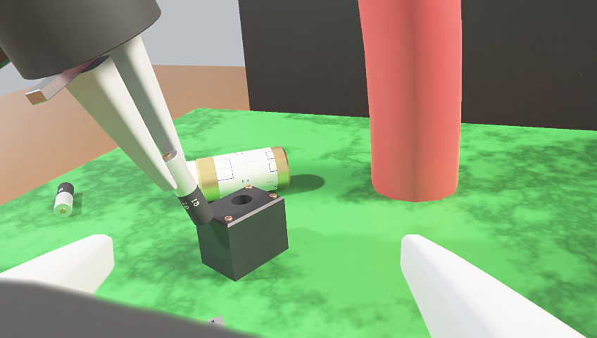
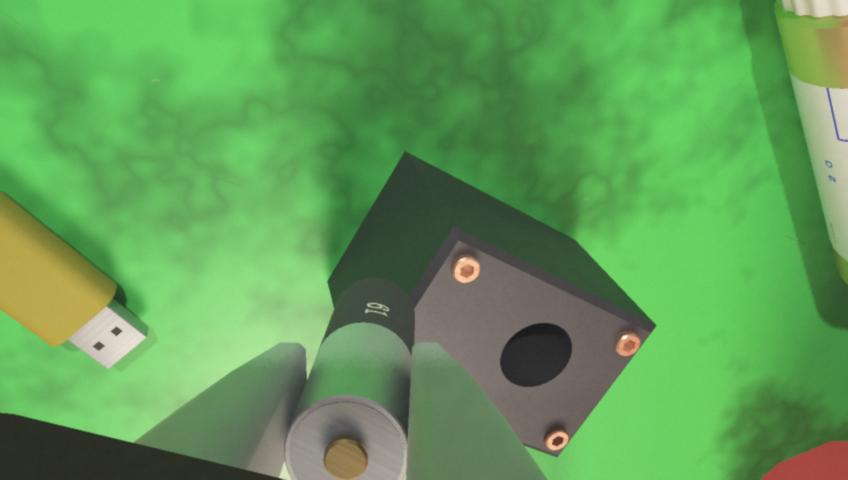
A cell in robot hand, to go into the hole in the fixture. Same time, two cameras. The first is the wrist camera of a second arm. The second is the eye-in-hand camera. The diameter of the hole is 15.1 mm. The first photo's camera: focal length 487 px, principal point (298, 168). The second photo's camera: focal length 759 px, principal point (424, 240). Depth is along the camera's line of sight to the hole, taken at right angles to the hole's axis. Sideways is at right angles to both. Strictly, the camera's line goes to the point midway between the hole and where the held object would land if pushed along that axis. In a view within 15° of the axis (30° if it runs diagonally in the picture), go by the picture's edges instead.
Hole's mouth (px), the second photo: (536, 355)

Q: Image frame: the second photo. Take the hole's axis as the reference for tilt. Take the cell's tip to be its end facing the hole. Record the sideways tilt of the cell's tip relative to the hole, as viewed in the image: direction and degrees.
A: Right, 6°

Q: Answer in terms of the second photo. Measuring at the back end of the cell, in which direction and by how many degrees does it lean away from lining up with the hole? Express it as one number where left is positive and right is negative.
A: +6°
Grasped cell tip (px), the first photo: (204, 218)

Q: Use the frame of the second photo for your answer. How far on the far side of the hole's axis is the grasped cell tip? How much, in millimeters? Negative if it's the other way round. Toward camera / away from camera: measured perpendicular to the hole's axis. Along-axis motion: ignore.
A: -26.7

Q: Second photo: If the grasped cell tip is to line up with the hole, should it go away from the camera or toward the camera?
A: Away
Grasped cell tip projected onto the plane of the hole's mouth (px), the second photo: (372, 309)
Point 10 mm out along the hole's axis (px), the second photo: (555, 385)
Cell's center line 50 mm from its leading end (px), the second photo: (346, 455)
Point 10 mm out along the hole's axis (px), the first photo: (240, 186)

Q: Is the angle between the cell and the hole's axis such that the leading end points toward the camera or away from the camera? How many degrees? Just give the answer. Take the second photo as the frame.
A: Away, 18°
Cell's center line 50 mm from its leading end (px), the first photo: (167, 156)
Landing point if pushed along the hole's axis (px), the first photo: (204, 221)
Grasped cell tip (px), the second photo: (374, 315)
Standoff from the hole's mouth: 2.2 mm
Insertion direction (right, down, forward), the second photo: [-0.23, -0.43, 0.87]
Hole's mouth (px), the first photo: (241, 199)

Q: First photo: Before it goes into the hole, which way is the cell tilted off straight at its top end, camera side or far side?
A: Camera side

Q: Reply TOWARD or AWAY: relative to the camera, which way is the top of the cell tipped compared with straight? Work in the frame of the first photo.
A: TOWARD
